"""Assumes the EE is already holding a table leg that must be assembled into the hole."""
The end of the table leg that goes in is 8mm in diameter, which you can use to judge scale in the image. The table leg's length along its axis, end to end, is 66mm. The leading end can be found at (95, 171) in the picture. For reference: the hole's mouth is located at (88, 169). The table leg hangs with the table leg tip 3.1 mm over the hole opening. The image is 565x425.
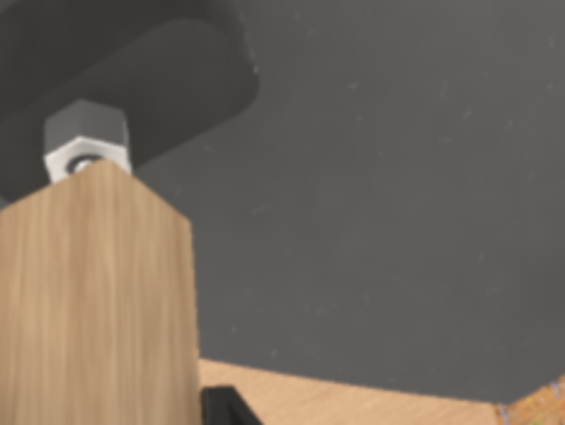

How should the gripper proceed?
Move the table leg 1.3 mm left and 3.2 mm away from the camera. Then slide it straight in.
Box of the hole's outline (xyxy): [65, 154, 111, 183]
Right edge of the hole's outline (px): (111, 169)
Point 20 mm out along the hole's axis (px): (90, 255)
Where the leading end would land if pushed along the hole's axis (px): (94, 158)
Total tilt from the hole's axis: 1°
